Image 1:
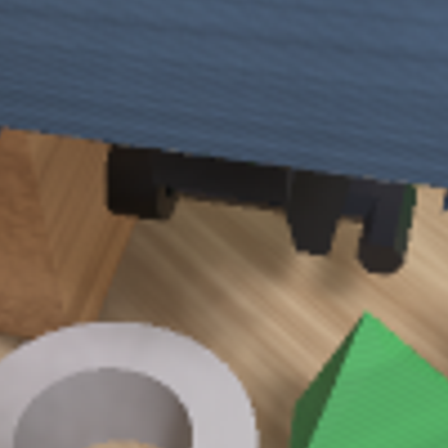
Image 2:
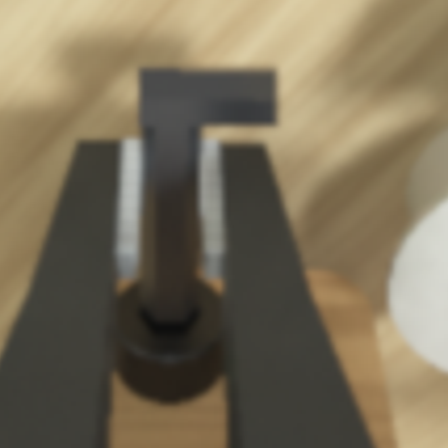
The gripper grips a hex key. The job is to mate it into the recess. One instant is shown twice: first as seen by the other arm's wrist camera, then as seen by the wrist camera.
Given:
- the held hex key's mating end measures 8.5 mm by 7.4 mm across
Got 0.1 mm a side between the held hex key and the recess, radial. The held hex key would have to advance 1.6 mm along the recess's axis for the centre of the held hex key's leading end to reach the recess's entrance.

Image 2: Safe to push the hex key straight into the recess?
Yes. It's lined up and straight, so push it straight in.
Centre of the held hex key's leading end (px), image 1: (181, 175)
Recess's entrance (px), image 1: (172, 174)
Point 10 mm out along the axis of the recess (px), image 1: (225, 182)
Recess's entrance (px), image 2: (169, 312)
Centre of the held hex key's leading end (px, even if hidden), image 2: (169, 305)
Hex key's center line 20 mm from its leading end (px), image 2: (170, 204)
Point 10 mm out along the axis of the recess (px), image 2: (170, 264)
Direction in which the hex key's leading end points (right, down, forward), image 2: [-0.01, 0.83, 0.56]
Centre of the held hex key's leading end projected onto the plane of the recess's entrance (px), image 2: (169, 312)
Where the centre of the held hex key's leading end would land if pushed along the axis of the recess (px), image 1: (172, 174)
